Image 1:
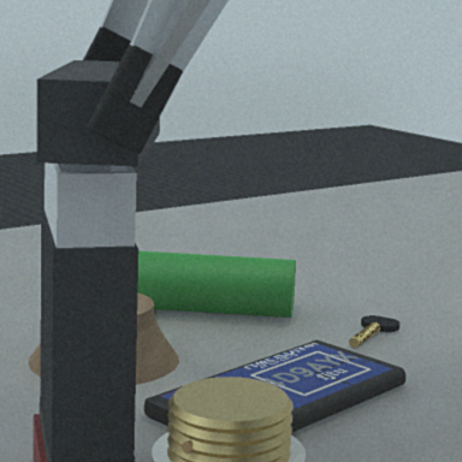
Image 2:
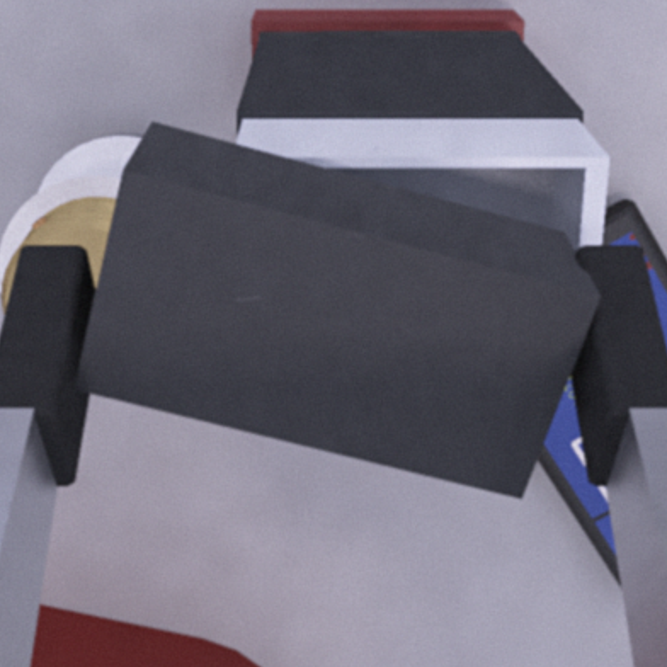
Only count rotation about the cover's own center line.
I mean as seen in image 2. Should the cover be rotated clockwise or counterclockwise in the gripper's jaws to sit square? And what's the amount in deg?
16 degrees counterclockwise

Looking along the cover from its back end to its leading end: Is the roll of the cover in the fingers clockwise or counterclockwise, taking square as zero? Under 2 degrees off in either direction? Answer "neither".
clockwise
